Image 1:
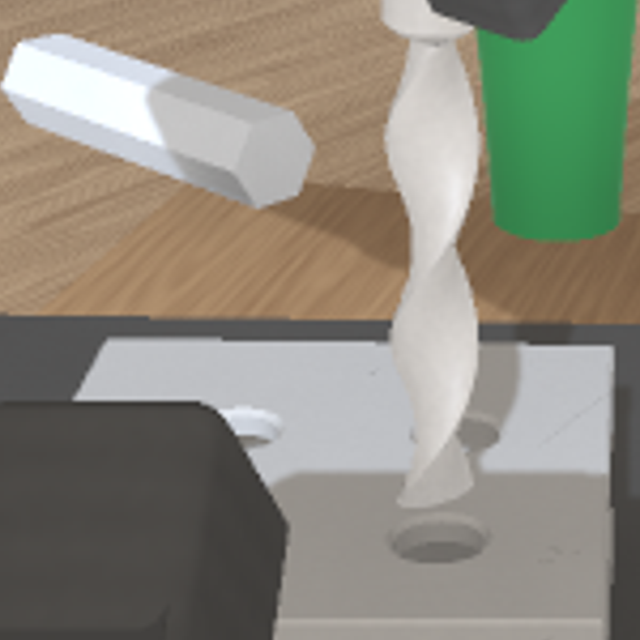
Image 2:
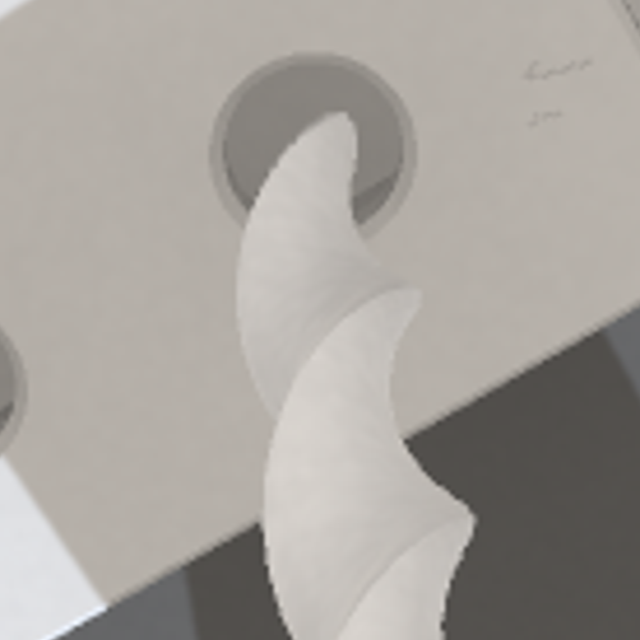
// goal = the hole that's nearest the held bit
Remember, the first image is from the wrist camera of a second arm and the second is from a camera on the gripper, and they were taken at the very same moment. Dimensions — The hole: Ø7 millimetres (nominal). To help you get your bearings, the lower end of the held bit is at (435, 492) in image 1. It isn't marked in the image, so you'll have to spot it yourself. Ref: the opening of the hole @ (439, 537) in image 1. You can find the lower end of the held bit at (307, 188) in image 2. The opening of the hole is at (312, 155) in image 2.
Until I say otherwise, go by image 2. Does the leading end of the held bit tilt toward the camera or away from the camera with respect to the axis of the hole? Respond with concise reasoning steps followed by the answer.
Leading end at (307, 188)
30 mm back along its center line: (379, 589)
If it were straight, that would be at (293, 515)
The difference has a component of 73.1 px away from the camera
At about 31.52 px/mm, that's 73.1 / 31.52 = 2.3 mm
Its tail end leans asin(2.3 / 30) = 4° that way, so its leading end points toward the camera
So: toward

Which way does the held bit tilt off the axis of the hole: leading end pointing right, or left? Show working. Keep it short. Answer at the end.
Leading end at (307, 188)
30 mm back along its center line: (379, 589)
If it were straight, that would be at (293, 515)
The difference has a component of 89.3 px right
At about 34.47 px/mm, that's 89.3 / 34.47 = 2.6 mm
Its tail end leans asin(2.6 / 30) = 5° that way, so its leading end points left
So: left
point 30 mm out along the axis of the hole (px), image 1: (427, 167)
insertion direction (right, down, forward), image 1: [-0.06, 0.90, 0.42]
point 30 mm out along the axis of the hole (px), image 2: (300, 462)
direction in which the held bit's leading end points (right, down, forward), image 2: [0.00, -0.54, 0.84]
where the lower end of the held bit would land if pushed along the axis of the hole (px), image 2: (309, 156)
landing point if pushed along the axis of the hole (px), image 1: (437, 537)

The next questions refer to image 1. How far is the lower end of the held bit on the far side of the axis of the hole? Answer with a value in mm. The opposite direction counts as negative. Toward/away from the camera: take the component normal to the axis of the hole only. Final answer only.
+0.1

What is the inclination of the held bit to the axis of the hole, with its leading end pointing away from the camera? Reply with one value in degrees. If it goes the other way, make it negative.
+7
